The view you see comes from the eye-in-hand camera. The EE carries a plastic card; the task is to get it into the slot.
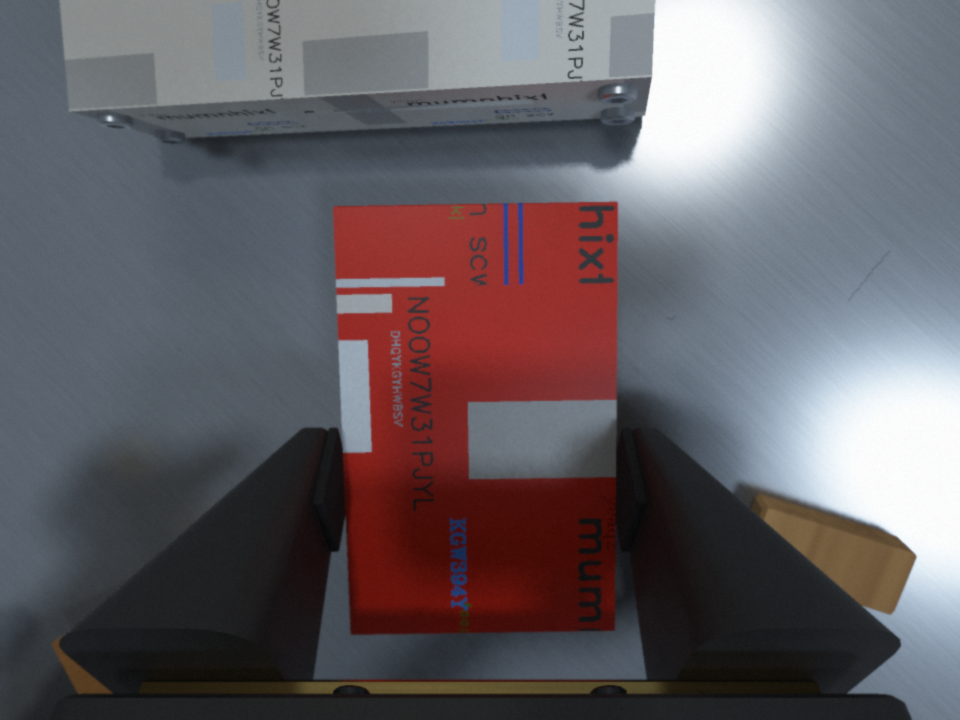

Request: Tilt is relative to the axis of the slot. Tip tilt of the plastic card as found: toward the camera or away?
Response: As found, the tip is tilted 2° away from the camera.
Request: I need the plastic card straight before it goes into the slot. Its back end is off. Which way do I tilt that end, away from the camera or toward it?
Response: Away from the camera.
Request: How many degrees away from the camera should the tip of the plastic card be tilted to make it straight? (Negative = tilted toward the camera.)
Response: -2°
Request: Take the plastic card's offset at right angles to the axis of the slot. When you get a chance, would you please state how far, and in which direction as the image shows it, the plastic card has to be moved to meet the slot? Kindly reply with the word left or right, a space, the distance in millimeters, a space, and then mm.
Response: left 16.3 mm
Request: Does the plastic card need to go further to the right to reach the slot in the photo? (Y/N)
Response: N
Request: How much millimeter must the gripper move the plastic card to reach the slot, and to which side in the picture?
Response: 16.3 mm to the left
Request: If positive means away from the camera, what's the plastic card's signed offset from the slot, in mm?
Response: -5.2 mm
